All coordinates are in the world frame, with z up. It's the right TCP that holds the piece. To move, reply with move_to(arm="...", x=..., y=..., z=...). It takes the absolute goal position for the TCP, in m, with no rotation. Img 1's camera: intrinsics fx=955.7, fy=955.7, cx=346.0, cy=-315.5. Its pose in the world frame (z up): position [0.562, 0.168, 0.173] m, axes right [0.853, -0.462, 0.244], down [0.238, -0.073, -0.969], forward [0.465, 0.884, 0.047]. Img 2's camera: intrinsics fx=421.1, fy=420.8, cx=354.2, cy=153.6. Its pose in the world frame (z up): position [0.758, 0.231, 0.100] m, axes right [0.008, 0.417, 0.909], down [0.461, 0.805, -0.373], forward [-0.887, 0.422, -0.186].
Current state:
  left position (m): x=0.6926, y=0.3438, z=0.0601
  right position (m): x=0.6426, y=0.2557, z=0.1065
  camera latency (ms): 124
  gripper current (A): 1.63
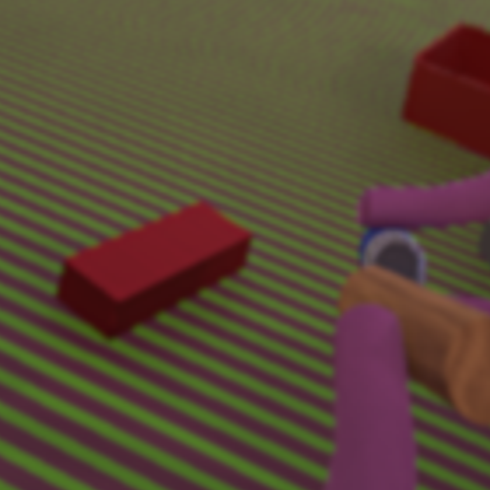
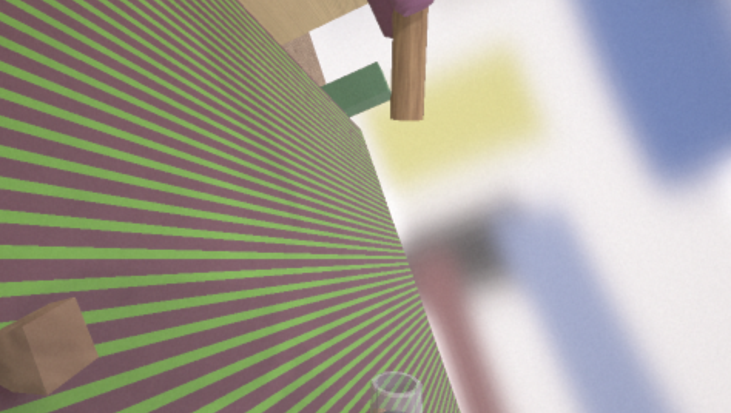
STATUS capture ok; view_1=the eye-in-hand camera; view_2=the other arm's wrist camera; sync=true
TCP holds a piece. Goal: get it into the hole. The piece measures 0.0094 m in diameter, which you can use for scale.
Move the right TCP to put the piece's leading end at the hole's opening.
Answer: move_to(arm="right", x=0.6844, y=0.3038, z=0.0796)
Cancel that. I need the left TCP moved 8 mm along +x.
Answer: move_to(arm="left", x=0.7006, y=0.3438, z=0.0601)
